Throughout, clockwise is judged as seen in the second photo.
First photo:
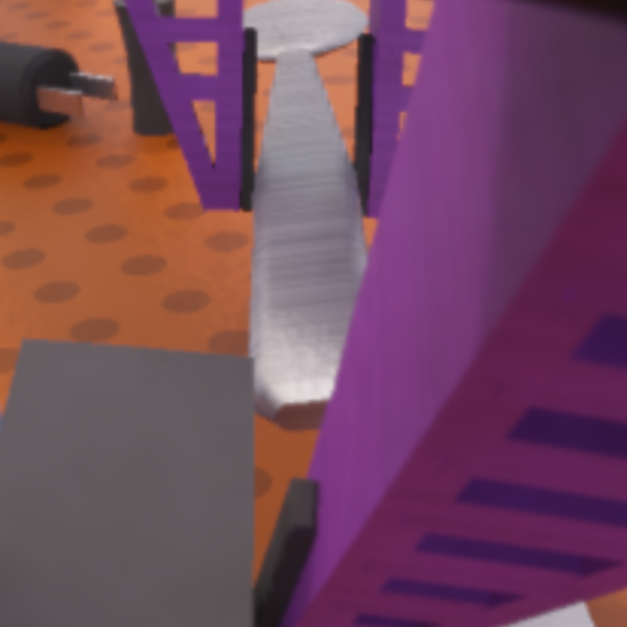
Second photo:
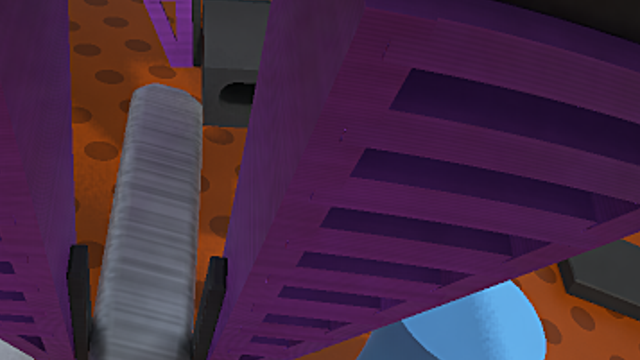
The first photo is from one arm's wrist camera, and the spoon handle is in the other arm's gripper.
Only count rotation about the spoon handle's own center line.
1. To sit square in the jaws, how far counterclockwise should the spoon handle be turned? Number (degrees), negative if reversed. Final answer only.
12
